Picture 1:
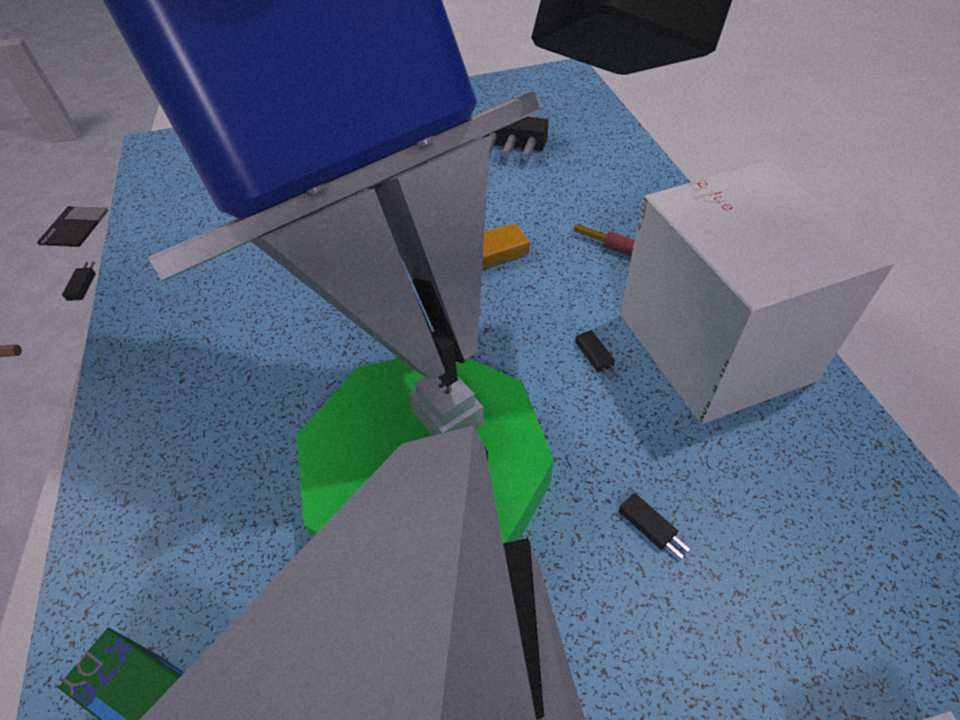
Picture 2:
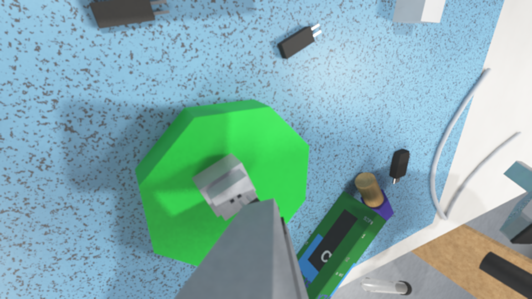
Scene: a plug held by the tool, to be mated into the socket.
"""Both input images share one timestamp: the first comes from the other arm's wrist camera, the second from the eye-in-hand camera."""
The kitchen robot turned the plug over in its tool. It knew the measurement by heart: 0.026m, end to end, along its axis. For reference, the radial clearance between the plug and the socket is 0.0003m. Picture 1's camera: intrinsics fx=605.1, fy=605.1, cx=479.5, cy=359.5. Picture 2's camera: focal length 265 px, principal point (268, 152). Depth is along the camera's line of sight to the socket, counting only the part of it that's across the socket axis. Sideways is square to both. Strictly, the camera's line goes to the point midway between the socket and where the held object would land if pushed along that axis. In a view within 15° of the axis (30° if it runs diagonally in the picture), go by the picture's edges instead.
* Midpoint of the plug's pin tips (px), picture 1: (447, 388)
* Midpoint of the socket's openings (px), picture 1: (443, 388)
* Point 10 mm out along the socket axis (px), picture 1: (441, 370)
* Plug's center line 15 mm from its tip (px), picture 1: (443, 360)
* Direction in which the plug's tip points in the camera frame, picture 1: [0.04, 0.63, 0.78]
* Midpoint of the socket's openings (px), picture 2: (235, 198)
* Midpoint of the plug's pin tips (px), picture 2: (243, 198)
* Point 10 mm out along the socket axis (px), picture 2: (246, 211)
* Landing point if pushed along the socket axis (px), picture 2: (240, 195)
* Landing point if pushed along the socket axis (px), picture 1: (447, 392)
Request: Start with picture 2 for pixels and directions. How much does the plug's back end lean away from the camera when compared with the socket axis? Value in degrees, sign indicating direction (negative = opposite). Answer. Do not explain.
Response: 0
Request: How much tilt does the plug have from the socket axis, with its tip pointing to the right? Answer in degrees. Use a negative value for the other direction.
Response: 0
